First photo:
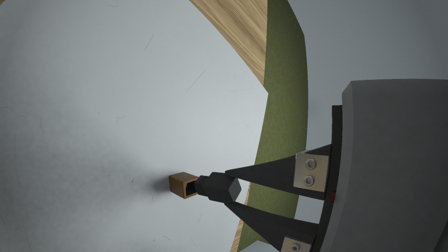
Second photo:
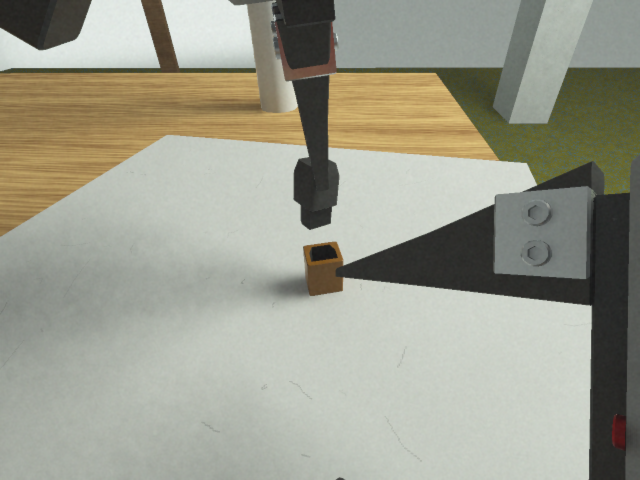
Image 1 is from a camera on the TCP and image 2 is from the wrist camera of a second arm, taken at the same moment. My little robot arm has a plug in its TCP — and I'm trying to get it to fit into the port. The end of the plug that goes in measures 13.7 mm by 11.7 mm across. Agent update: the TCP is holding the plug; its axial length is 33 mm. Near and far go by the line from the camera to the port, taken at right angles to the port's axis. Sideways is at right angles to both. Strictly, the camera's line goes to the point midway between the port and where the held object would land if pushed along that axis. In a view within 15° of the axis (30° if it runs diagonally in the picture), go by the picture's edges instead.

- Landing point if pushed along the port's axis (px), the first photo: (188, 180)
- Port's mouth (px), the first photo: (191, 187)
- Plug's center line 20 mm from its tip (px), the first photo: (219, 187)
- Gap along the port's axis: 14 mm
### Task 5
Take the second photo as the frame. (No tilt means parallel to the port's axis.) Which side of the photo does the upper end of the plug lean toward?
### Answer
The right.
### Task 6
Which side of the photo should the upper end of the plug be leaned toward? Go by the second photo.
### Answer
The left.
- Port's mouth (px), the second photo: (322, 252)
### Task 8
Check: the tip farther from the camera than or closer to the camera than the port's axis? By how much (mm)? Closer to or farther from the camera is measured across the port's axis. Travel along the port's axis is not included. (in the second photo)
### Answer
8 mm farther
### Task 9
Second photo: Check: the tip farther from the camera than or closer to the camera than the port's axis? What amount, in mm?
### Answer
8 mm farther
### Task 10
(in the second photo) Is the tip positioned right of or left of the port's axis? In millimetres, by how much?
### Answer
4 mm left
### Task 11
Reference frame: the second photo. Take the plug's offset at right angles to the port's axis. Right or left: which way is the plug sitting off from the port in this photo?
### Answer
left
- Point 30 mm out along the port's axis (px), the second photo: (320, 205)
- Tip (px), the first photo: (199, 184)
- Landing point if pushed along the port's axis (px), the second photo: (315, 243)
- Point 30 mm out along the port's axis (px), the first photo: (216, 197)
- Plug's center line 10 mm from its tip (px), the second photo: (314, 205)
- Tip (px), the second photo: (313, 222)
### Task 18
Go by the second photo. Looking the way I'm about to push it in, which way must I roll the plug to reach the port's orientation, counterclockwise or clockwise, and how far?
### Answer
Clockwise, 26°.
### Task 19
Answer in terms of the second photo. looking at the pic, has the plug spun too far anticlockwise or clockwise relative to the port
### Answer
anticlockwise
